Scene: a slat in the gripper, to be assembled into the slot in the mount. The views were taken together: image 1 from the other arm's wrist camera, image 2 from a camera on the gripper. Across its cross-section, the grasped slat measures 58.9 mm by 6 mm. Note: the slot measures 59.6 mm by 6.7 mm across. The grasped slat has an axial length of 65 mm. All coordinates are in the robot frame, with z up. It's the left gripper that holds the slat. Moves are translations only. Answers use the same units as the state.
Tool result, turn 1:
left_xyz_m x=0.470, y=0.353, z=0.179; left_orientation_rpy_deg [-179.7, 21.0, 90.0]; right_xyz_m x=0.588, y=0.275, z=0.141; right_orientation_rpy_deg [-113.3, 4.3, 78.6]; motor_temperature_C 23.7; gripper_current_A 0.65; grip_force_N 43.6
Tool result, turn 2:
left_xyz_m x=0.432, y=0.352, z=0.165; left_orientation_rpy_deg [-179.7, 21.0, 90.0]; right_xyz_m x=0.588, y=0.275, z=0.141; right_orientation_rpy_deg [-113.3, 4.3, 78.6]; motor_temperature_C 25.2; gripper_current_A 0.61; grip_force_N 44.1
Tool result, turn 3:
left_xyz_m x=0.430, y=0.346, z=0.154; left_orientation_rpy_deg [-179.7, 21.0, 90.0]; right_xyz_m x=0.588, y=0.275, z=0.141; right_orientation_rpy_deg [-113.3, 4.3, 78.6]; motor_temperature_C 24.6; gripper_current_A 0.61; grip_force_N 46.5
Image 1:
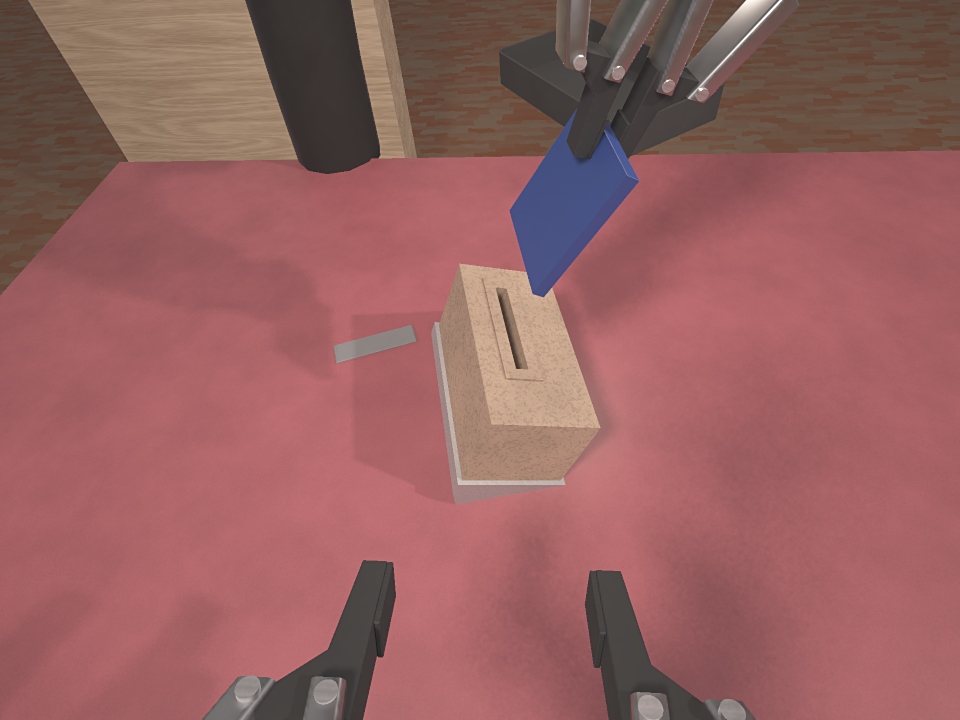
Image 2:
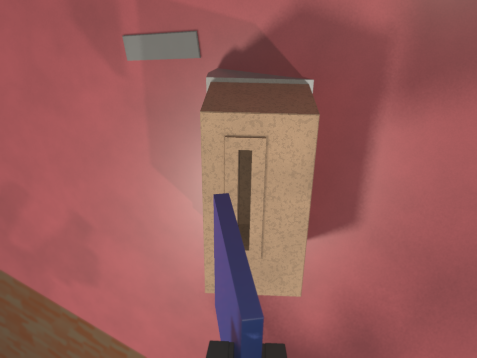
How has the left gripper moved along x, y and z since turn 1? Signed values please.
x=-0.040, y=-0.007, z=-0.025

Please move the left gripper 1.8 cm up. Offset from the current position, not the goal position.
x=0.000, y=0.000, z=0.018
